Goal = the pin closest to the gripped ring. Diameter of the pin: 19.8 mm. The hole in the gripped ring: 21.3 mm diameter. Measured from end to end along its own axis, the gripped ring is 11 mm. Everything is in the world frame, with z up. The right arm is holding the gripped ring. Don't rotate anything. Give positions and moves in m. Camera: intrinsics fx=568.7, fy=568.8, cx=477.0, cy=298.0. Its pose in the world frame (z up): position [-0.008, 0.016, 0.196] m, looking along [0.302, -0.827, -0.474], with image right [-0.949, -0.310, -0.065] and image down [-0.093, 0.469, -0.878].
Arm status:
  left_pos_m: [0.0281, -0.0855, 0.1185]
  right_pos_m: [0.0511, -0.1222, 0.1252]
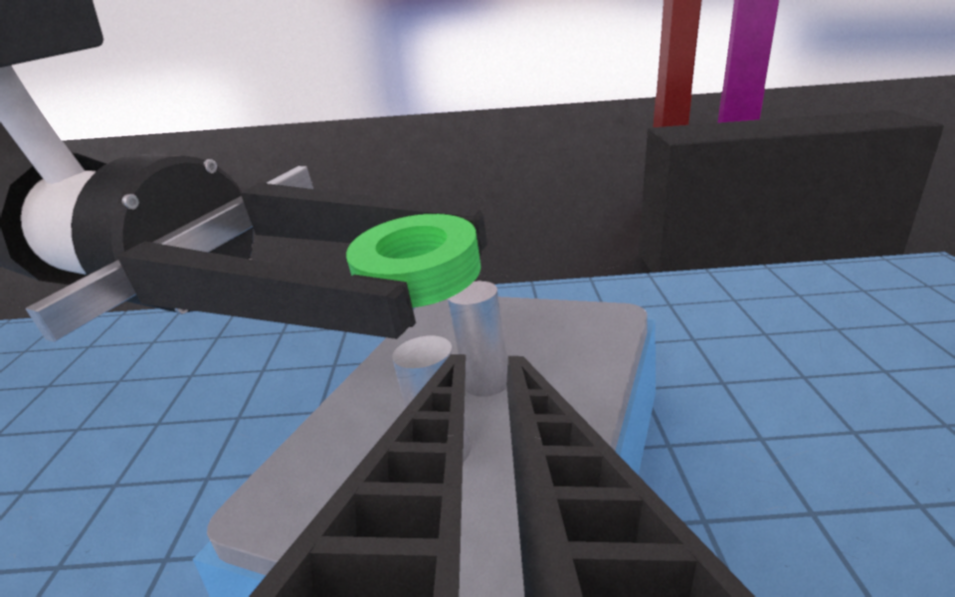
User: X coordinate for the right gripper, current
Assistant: 0.0511
